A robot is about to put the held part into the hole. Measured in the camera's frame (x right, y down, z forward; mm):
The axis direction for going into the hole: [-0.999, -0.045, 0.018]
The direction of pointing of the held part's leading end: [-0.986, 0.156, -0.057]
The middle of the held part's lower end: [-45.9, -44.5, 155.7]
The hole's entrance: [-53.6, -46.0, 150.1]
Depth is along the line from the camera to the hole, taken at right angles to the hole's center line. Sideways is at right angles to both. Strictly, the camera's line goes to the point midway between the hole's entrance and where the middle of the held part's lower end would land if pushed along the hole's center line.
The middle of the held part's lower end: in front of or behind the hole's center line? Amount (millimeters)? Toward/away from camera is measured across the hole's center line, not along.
behind, 5 mm

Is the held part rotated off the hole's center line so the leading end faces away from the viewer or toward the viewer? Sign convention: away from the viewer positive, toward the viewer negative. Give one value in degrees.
-7

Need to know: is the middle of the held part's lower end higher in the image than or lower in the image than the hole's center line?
lower

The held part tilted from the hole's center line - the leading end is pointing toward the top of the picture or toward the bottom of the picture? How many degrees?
down, 10 degrees
